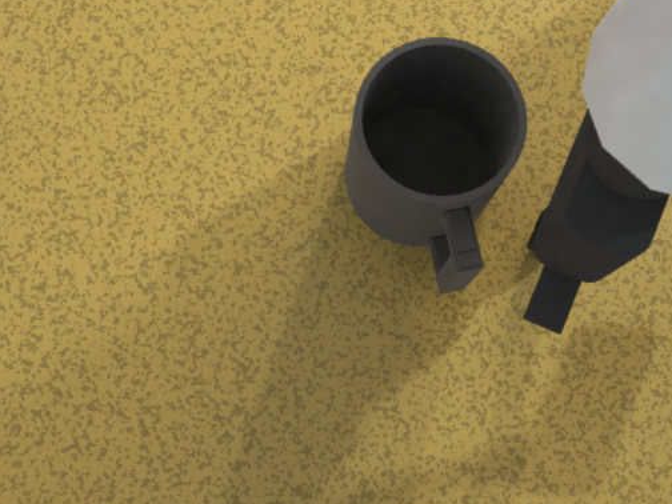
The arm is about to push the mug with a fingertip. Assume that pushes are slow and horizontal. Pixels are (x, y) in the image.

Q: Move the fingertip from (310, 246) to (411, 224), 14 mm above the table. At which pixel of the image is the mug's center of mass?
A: (429, 165)

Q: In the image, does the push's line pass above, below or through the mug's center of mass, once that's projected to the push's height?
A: Below it

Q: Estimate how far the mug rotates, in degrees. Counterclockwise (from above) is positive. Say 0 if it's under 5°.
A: 20
